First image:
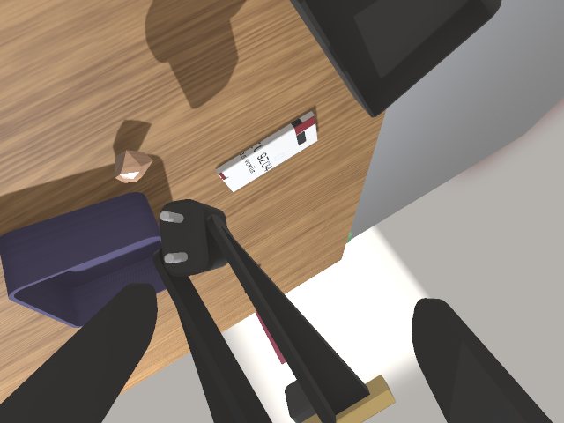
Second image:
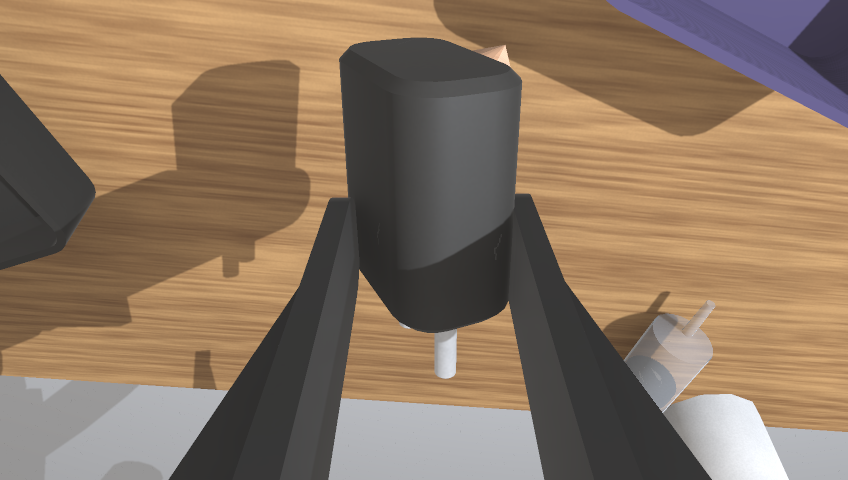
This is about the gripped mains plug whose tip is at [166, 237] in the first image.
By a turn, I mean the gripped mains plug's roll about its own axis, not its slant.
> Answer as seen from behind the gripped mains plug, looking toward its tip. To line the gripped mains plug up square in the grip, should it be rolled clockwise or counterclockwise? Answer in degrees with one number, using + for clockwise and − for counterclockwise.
24
